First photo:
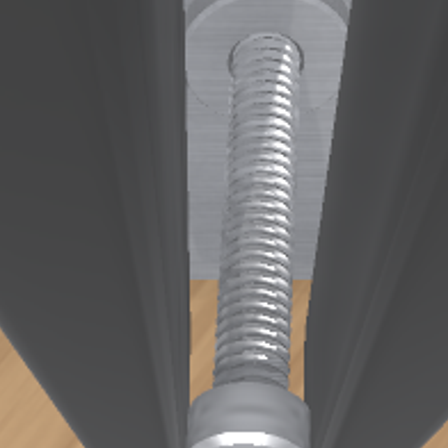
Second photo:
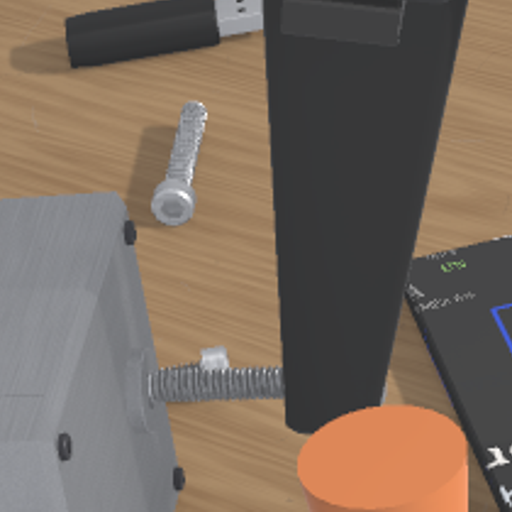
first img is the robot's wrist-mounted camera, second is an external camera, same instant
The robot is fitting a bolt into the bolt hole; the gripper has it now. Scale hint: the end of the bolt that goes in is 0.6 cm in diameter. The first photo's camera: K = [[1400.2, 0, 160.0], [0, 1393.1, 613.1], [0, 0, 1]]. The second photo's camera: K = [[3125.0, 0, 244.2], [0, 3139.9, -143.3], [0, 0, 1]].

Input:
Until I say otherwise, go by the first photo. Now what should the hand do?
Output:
Tilt the bolt's back end 2.2° right, pivoting on its tip. Shift the bolt 0.9 mm farther from the camera. Then slide it straight in.
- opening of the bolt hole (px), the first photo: [266, 62]
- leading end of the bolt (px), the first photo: [266, 56]
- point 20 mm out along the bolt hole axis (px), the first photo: [266, 243]
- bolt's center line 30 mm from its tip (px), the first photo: [252, 341]
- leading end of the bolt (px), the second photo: [151, 386]
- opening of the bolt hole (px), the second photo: [150, 390]
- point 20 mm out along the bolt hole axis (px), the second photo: [260, 384]
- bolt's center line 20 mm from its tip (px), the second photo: [260, 383]
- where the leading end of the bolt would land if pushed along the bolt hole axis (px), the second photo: [150, 386]
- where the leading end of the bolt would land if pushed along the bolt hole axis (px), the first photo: [266, 54]
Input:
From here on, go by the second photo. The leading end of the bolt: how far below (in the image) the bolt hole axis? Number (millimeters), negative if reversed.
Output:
-0.7
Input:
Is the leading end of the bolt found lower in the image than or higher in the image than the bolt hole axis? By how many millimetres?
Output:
higher, 0.7 mm
